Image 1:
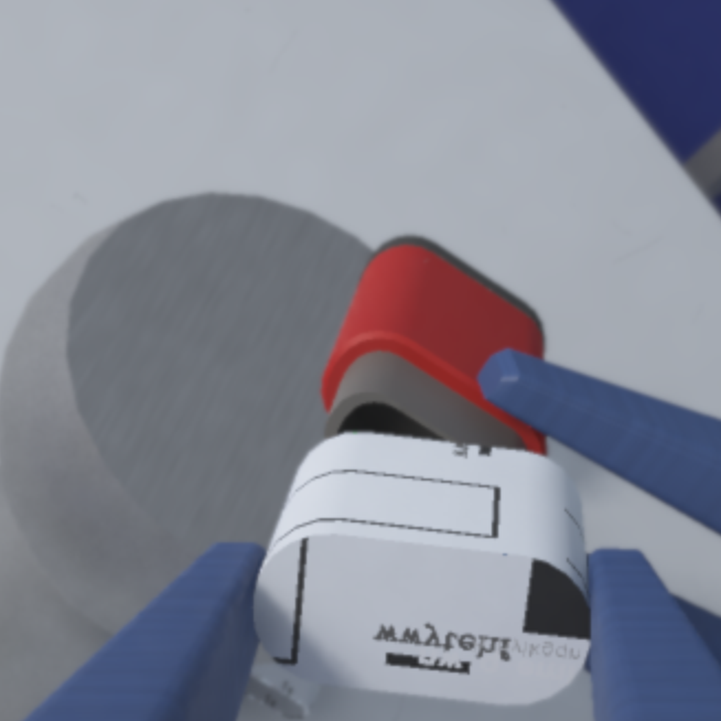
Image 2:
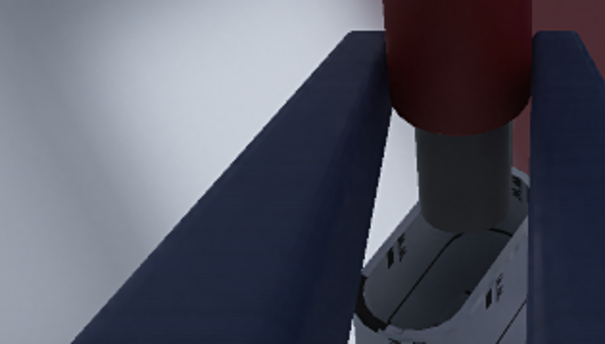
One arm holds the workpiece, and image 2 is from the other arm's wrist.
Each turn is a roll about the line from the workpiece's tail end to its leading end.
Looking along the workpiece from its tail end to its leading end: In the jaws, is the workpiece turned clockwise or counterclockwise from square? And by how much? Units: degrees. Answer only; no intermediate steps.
Clockwise, 6°
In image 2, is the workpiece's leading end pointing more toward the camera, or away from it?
Toward
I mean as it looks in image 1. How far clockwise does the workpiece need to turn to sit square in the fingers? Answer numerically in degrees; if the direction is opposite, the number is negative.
-6
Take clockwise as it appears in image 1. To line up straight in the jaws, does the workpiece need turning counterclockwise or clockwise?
Counterclockwise
